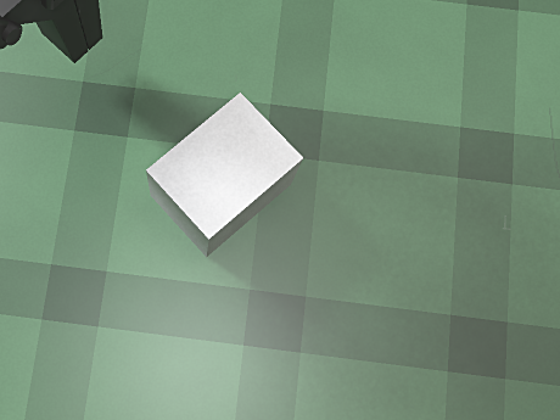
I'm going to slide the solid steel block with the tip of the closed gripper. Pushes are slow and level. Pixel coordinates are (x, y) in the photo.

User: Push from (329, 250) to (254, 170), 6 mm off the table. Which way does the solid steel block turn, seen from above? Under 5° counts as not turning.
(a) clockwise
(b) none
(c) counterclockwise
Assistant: c
